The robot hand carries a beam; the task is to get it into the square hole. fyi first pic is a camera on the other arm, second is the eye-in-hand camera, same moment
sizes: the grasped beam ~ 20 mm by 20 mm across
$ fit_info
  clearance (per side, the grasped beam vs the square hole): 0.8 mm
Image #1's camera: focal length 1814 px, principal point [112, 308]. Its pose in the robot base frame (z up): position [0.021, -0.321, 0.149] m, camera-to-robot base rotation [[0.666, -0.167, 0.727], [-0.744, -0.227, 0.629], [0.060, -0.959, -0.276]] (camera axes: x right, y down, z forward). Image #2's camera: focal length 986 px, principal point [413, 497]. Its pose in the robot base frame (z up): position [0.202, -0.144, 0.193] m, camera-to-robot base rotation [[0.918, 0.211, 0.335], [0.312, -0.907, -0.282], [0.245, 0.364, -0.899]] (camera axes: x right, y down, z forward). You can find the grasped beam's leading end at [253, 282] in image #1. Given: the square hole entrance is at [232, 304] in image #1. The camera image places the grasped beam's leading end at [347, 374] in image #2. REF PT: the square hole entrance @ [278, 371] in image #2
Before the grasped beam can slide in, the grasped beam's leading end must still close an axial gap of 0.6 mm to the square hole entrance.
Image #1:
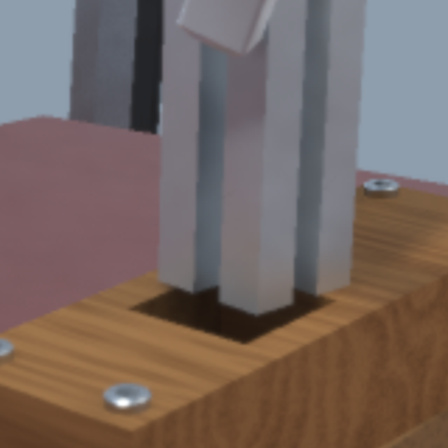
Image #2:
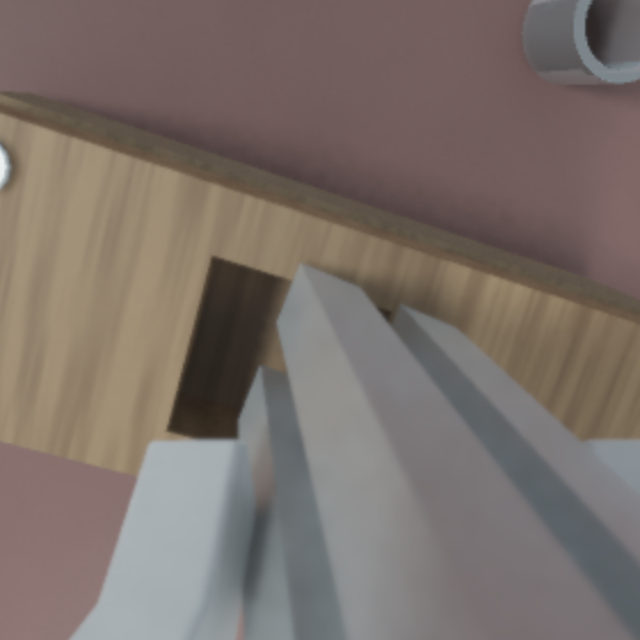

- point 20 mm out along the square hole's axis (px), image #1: [232, 171]
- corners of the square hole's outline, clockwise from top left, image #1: [126, 308], [220, 268], [336, 300], [244, 344]
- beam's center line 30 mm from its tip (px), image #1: [261, 83]
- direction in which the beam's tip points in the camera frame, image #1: [-0.01, 0.94, 0.34]
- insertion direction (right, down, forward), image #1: [0.02, 0.93, 0.36]
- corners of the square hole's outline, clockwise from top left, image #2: [211, 255], [391, 311], [338, 477], [165, 431]
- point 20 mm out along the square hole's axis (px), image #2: [278, 415]
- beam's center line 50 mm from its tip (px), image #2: [422, 536]
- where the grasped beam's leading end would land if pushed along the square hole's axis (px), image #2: [347, 373]
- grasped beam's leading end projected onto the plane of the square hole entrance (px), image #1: [253, 286]
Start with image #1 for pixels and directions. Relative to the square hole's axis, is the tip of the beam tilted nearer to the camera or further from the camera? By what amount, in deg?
nearer, 2°
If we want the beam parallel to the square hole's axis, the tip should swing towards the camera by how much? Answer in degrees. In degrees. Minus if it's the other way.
-2
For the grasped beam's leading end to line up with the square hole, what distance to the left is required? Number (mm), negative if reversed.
3.1
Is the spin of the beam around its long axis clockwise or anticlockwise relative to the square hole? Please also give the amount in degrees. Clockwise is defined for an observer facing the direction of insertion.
clockwise, 5°
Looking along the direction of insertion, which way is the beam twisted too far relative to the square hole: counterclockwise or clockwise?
clockwise
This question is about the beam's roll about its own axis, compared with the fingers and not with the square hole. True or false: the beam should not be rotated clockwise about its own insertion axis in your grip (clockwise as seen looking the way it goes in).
True
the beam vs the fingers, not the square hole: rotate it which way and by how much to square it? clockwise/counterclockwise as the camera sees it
counterclockwise, 24°
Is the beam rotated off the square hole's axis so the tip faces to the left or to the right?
left
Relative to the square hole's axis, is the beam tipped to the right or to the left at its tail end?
right
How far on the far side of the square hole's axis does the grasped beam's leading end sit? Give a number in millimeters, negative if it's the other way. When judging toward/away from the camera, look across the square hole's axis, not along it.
7.6
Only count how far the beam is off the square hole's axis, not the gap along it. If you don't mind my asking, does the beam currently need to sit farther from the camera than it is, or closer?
closer
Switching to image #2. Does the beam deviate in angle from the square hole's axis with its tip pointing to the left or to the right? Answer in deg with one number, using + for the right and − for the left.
-2
